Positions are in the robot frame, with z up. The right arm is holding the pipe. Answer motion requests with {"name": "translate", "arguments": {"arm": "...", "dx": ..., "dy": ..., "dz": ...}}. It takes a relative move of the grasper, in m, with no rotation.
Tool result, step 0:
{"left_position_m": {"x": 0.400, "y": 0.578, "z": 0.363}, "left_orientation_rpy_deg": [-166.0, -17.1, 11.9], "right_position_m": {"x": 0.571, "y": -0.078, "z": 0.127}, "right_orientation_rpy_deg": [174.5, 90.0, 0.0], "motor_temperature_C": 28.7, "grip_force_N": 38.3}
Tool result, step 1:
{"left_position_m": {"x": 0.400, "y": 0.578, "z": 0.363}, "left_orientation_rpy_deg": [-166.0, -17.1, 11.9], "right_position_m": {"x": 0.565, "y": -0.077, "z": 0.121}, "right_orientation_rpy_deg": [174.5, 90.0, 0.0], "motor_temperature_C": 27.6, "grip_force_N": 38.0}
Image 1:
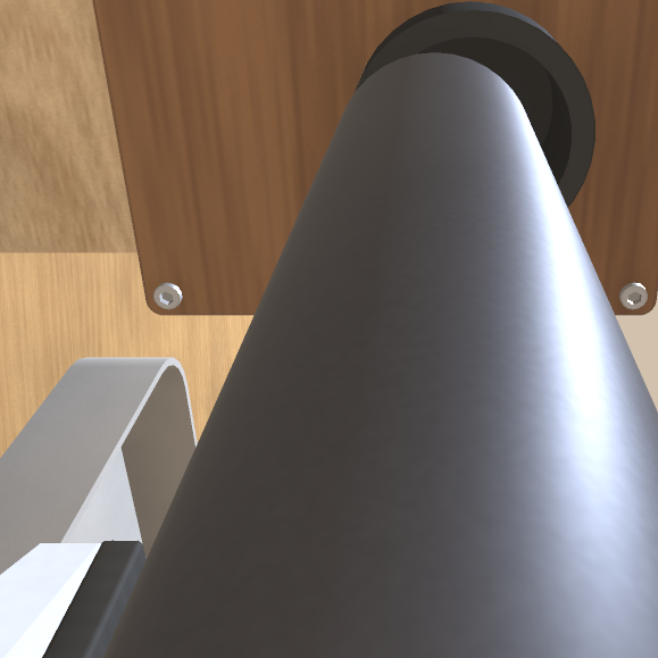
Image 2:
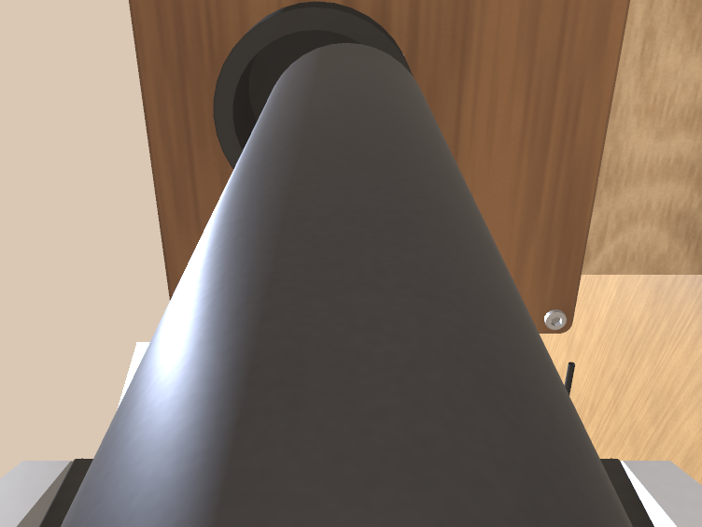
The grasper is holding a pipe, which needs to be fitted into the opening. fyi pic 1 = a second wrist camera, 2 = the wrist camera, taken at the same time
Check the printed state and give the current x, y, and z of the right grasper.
{"x": 0.565, "y": -0.077, "z": 0.121}
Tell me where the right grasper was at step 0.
{"x": 0.571, "y": -0.078, "z": 0.127}
